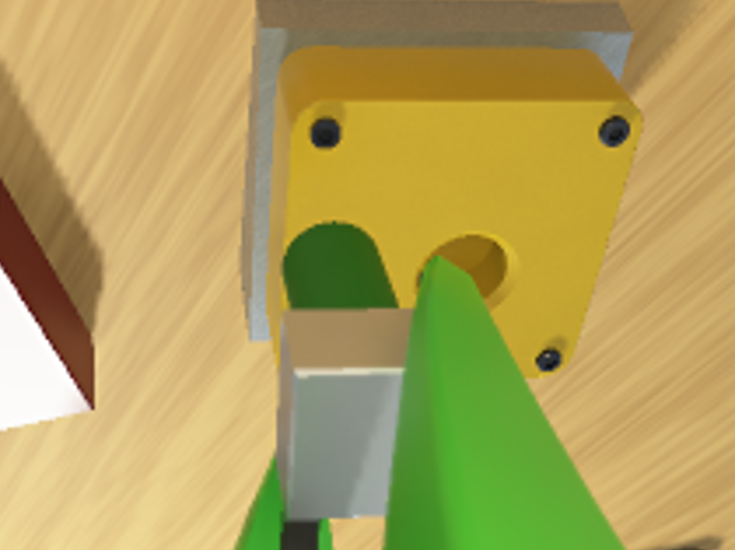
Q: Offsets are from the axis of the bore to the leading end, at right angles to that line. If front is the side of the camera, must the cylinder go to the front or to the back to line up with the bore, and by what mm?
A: To the back, 27.4 mm.

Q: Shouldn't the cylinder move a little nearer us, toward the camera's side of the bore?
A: No

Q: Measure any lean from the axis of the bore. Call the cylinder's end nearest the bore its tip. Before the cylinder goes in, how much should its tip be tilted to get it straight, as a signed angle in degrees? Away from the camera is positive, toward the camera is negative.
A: -6.9°

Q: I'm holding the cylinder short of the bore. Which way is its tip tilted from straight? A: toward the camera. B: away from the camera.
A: B

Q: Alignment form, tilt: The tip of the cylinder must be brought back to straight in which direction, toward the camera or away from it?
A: The tip must be brought back 6.9° toward the camera.

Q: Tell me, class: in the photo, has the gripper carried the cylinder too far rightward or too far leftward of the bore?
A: It has carried it too far leftward.

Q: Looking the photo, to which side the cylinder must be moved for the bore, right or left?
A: Right

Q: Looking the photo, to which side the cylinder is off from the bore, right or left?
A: Left
